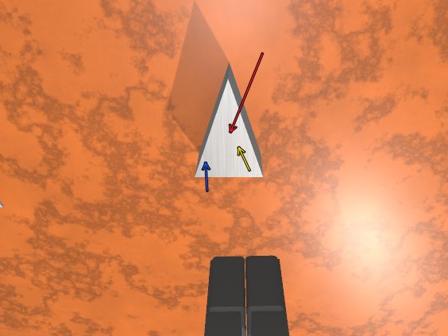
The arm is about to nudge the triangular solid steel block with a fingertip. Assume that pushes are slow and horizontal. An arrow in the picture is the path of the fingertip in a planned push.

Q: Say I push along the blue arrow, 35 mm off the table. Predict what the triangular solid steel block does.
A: It slides, and turns clockwise by about 10° (seen from above).
